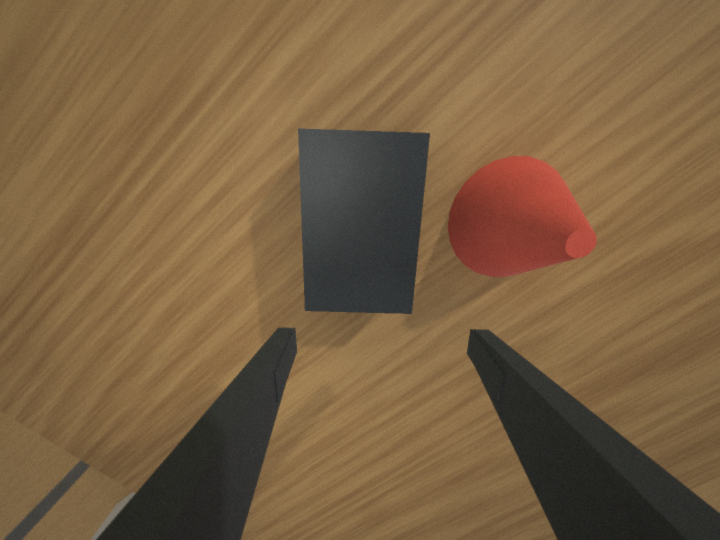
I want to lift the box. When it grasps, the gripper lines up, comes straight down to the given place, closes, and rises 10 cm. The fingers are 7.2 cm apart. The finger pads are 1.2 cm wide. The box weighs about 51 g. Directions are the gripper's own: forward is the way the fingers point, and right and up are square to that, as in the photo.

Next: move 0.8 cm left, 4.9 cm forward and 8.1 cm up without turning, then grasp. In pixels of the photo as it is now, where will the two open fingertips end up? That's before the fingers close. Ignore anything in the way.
[292, 141] and [438, 143]

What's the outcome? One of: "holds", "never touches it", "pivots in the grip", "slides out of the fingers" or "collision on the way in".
holds
